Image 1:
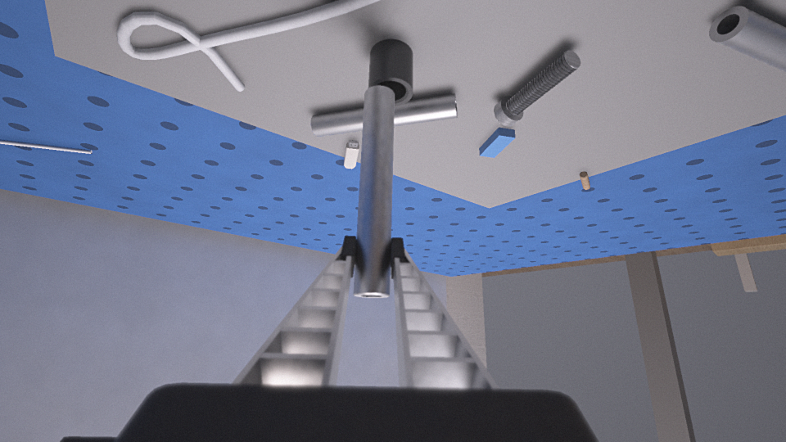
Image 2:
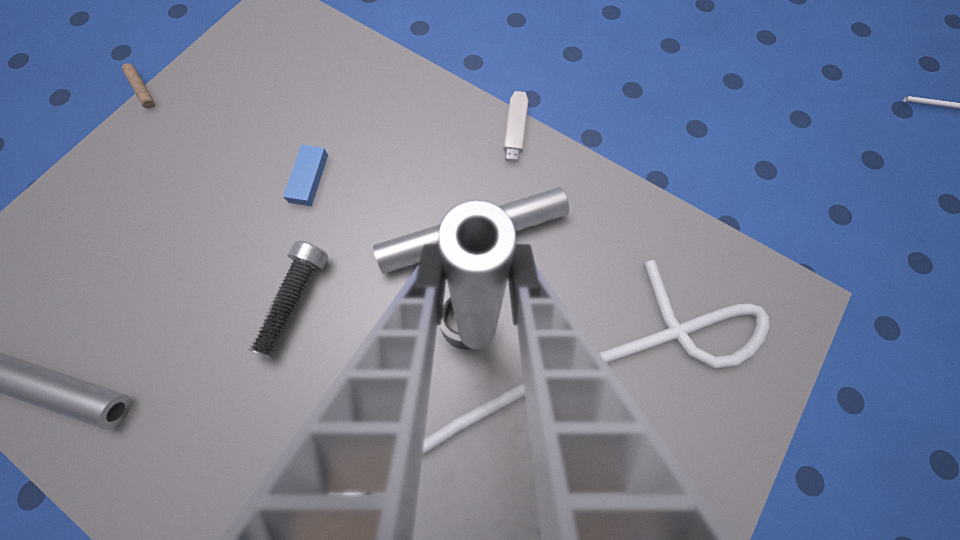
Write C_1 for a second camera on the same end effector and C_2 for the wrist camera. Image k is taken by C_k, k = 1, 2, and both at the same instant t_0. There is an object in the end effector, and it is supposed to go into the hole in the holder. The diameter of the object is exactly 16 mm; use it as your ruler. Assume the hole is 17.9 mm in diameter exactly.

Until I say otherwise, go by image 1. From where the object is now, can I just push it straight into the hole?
Not yet. Shift the object 5.8 mm to the right and 9.7 mm away from the viewer. Then push it straight in.
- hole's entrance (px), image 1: [390, 92]
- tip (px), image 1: [379, 95]
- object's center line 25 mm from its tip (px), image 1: [377, 137]
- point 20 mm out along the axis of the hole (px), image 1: [389, 123]
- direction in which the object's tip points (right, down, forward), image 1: [0.02, -0.95, 0.31]
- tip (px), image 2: [477, 330]
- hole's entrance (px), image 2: [464, 313]
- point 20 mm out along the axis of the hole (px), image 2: [462, 302]
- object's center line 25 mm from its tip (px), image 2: [477, 317]
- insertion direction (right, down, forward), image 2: [0.00, 0.33, 0.95]
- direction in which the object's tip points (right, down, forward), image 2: [0.00, 0.33, 0.95]
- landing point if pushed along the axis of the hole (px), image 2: [477, 334]
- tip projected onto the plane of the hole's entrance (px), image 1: [380, 80]

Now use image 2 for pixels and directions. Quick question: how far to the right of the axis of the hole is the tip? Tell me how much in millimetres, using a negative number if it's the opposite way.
6.0
